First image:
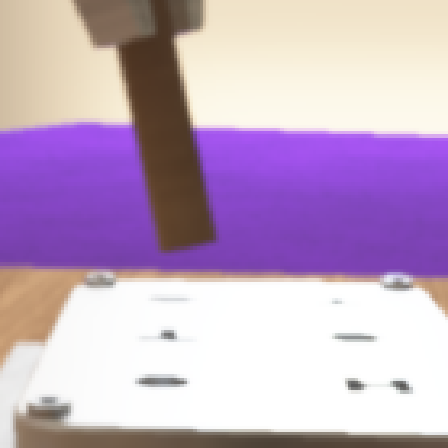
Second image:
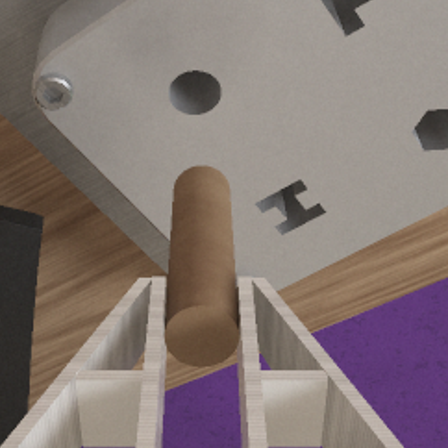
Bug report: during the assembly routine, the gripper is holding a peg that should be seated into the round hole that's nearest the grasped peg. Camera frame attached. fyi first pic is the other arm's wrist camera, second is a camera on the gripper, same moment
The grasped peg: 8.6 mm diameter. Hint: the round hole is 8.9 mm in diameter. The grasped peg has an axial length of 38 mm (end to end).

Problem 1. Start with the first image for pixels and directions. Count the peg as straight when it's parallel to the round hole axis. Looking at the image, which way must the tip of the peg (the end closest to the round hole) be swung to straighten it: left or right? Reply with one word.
left
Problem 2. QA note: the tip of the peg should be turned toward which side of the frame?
Left
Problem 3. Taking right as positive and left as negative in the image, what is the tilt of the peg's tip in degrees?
12°
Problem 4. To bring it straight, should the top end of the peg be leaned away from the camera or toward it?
Lean it 6 degrees toward the camera.
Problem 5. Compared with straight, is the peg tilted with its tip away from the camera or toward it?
It's tilted with its tip toward the camera.
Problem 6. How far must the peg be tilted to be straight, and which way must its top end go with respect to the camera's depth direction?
6 degrees, top end toward the camera
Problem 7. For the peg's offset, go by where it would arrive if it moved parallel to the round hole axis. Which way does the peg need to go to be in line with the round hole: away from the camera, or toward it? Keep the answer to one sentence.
It needs to go away from the camera.
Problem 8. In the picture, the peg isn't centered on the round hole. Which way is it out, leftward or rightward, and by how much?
Rightward, 3.7 mm
